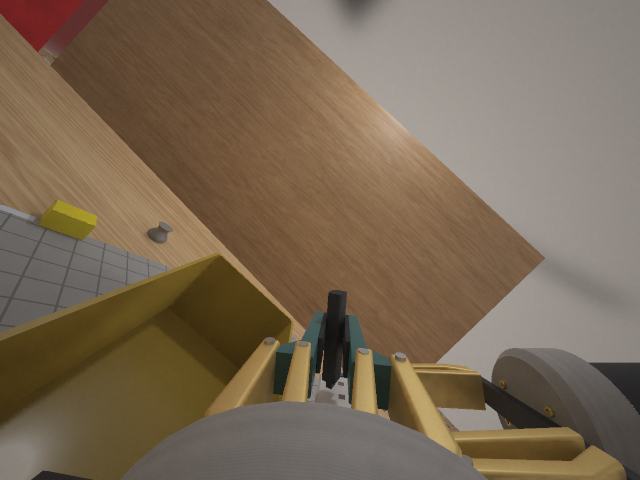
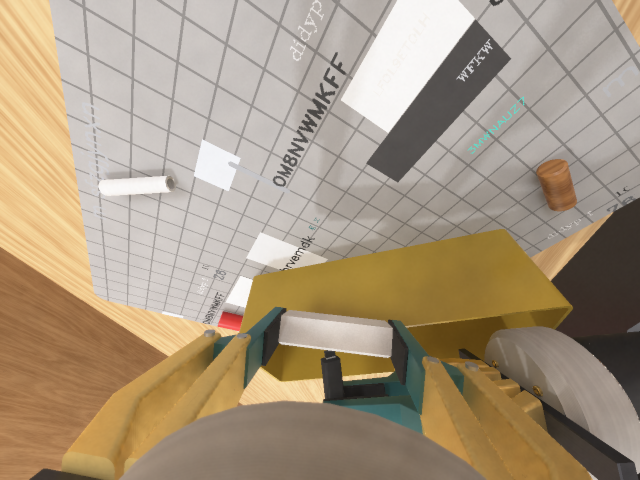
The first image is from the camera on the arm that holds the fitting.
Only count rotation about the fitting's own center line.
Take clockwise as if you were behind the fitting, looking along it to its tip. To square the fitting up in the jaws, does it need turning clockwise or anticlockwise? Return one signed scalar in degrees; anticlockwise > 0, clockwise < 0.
23.1
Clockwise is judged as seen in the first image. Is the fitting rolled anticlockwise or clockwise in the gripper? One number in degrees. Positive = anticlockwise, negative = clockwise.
-23.1
